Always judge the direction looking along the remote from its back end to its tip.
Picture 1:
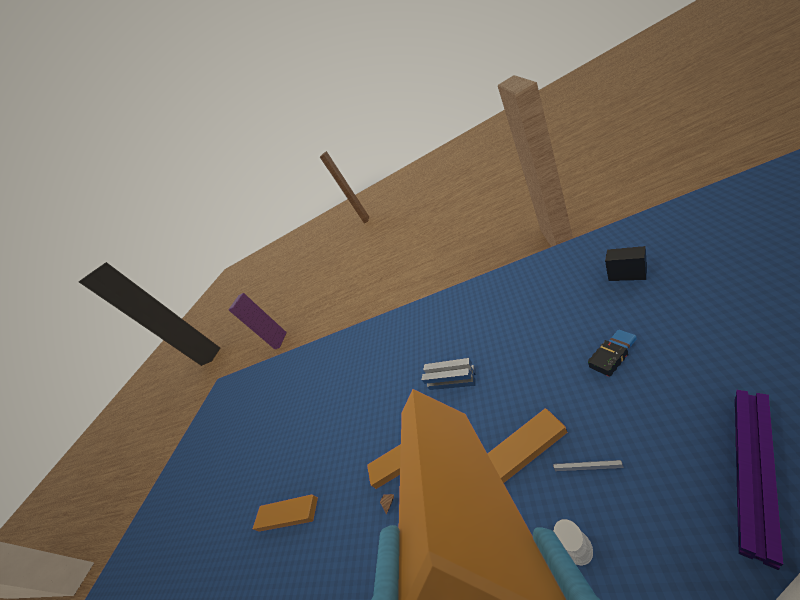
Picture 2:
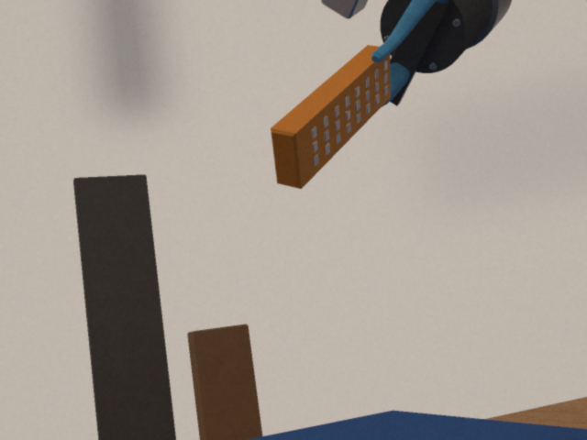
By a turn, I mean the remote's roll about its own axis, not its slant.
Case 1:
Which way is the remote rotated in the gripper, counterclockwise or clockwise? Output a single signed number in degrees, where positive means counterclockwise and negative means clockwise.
-25
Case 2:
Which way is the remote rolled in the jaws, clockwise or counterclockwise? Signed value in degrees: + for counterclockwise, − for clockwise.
-25
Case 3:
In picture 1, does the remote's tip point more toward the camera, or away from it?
Away
